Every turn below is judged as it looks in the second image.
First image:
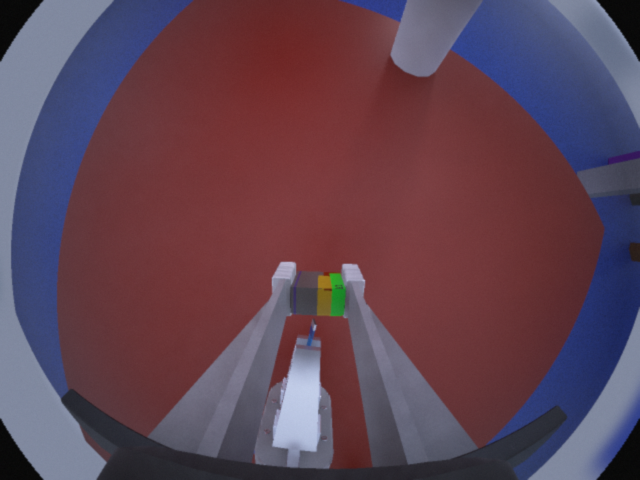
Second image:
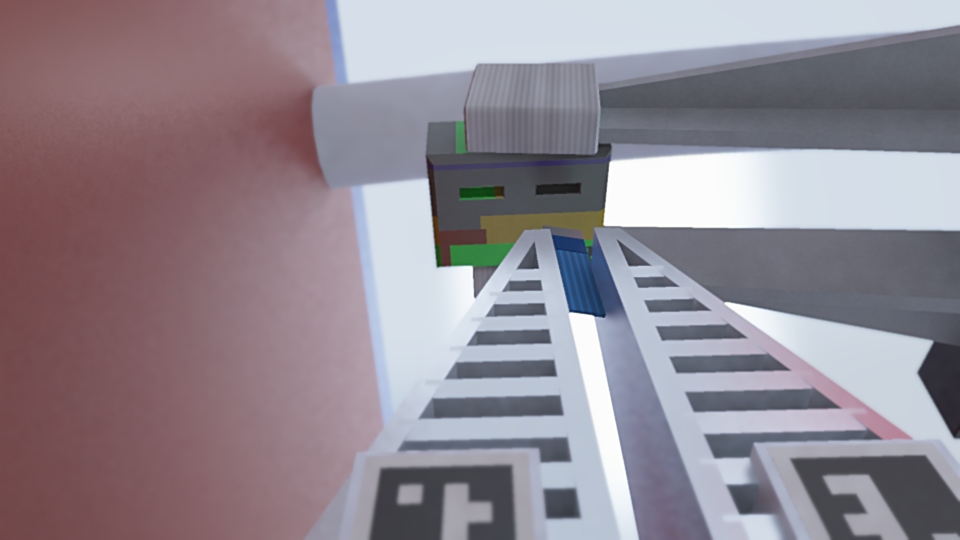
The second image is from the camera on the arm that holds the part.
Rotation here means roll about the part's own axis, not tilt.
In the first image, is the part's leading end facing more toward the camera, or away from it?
Toward
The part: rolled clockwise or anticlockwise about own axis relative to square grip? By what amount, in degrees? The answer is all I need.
Clockwise, 11°
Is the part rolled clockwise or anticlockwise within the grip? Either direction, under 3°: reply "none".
Clockwise
